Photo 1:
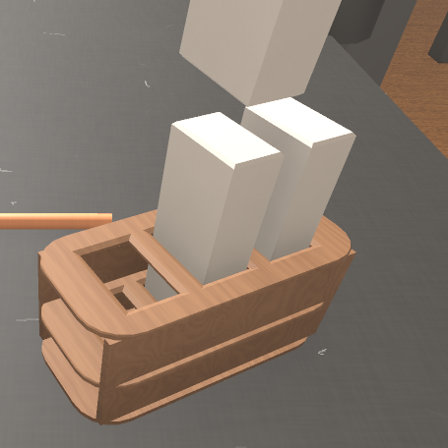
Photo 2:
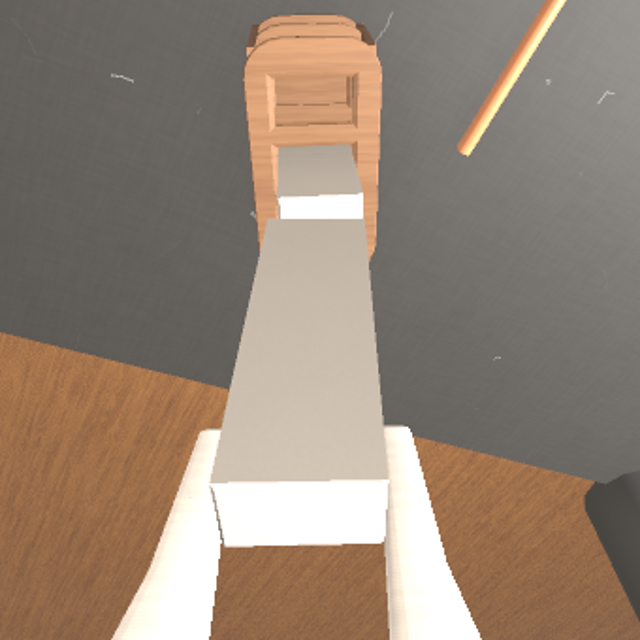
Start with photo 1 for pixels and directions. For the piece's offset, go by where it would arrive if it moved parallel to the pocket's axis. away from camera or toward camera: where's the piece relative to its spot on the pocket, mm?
away from camera, 14 mm
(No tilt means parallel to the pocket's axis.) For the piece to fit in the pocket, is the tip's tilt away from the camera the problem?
Yes
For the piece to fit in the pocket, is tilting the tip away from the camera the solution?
No
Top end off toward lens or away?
toward
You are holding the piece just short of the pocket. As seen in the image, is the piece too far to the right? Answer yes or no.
Yes
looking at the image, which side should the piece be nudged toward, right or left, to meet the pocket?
left
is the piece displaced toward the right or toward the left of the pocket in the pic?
toward the right
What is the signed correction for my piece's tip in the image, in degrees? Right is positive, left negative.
3.1°
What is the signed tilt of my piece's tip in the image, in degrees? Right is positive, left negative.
-3.1°
